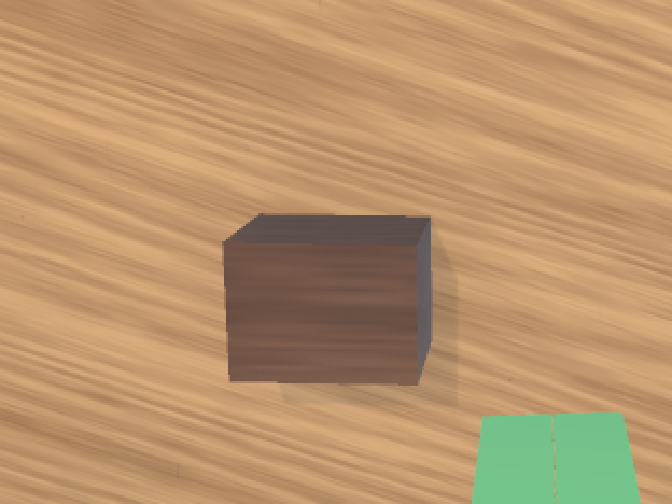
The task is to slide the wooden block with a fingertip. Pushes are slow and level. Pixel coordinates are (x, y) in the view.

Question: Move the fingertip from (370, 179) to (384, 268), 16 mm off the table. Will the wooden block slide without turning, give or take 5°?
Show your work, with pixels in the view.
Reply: In the view, it goes mostly down.
The center of mass is at (334, 295).
The push's line passes right of the center of mass.
Pushing down, right of the center of mass, turns it clockwise.
Answer: No.
